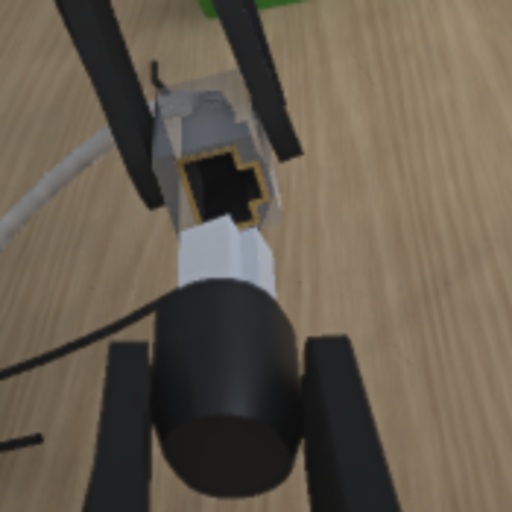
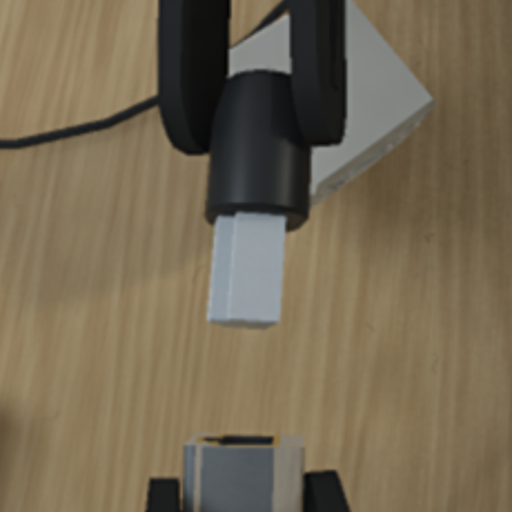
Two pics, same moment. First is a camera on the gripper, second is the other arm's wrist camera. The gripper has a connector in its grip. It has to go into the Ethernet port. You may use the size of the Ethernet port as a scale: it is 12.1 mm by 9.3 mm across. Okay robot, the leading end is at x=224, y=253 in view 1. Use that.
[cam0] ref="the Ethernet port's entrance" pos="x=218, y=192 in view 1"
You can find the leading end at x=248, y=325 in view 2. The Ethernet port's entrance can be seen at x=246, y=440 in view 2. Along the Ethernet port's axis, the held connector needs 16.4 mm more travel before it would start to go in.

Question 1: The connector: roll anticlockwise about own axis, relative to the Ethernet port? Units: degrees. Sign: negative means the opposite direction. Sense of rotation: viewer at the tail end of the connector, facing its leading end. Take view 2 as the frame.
10
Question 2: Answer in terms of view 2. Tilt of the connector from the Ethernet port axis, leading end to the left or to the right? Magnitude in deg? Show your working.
Leading end at x=248, y=325
30 mm back along its center line: x=262, y=124
If it were straight, that would be at x=251, y=119
The difference has a component of 10.6 px to the right
At about 6.81 px/mm, that's 10.6 / 6.81 = 1.6 mm
Its tail end leans asin(1.6 / 30) = 3° that way, so its leading end points to the left
Answer: 3 degrees left
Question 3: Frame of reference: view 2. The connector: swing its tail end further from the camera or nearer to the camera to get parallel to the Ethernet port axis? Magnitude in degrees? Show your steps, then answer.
Leading end at x=248, y=325
30 mm back along its center line: x=262, y=124
If it were straight, that would be at x=251, y=119
The difference has a component of 4.0 px further from the camera
At about 1.8 px/mm, that's 4.0 / 1.8 = 2.2 mm
Its tail end leans asin(2.2 / 30) = 4° that way, so its leading end points nearer to the camera
Answer: 4 degrees nearer
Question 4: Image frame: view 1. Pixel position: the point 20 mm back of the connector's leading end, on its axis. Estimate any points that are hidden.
x=226, y=358
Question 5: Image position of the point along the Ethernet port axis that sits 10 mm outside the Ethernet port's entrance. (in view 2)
x=248, y=370
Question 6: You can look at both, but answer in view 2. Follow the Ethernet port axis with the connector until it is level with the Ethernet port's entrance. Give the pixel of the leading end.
x=245, y=440
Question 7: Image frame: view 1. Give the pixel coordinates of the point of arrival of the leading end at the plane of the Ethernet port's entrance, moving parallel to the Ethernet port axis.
x=219, y=192
